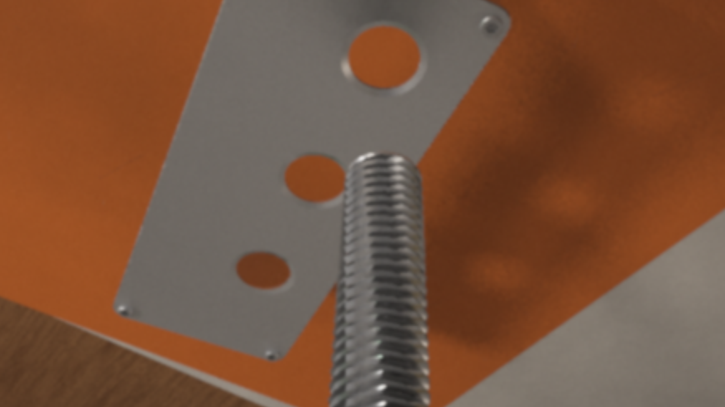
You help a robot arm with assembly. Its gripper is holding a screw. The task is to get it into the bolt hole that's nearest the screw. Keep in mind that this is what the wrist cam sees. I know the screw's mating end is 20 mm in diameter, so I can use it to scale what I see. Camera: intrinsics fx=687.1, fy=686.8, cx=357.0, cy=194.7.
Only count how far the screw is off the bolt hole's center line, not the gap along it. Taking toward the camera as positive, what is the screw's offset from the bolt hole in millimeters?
-14 mm
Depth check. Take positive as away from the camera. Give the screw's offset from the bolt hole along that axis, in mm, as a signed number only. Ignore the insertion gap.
+14
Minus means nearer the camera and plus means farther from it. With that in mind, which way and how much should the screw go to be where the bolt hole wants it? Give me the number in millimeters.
-14 mm
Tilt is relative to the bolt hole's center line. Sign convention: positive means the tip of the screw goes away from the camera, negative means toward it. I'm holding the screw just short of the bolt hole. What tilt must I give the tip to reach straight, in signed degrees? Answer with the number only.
3.4
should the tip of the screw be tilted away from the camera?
yes
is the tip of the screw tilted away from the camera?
no
